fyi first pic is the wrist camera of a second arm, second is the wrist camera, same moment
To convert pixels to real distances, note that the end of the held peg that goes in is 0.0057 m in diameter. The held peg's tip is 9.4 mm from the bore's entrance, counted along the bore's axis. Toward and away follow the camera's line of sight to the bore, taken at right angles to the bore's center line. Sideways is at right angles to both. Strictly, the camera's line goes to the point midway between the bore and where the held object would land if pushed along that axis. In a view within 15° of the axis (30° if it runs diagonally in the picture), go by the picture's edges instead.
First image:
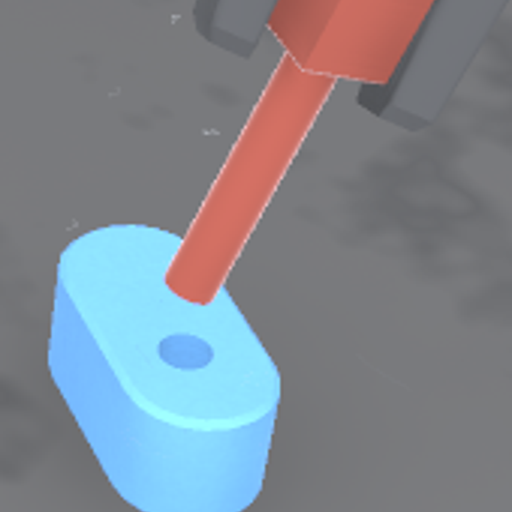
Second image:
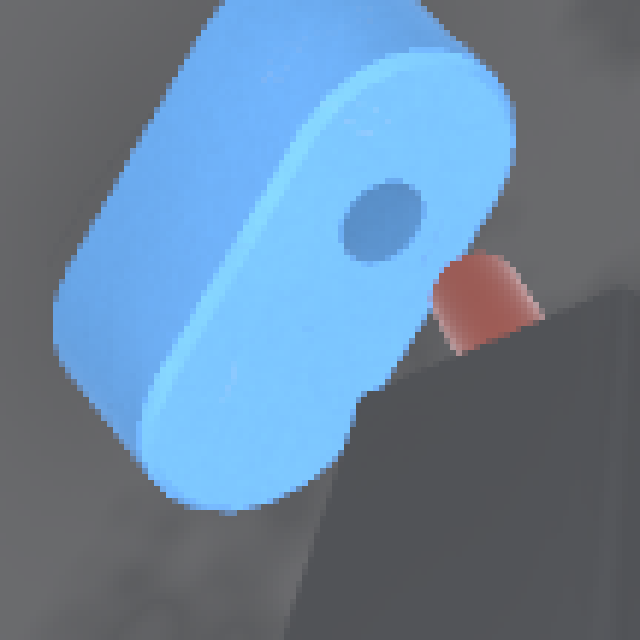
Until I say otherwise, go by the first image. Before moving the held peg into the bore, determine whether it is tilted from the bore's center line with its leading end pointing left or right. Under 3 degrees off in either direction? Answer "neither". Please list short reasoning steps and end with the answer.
Leading end at x=188, y=287
30 mm back along its center line: x=323, y=43
If it were straight, that would be at x=229, y=39
The difference has a component of 94.7 px right
At about 10.59 px/mm, that's 94.7 / 10.59 = 8.9 mm
Its rear end leans asin(8.9 / 30) = 17° that way, so its leading end points left
Final answer: Left
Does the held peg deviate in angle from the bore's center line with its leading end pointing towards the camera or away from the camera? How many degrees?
9 degrees towards
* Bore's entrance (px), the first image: x=185, y=351
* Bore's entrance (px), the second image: x=382, y=222
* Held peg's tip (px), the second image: x=475, y=295
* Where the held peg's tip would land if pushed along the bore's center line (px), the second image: x=401, y=218
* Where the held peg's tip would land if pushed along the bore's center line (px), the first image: x=177, y=357
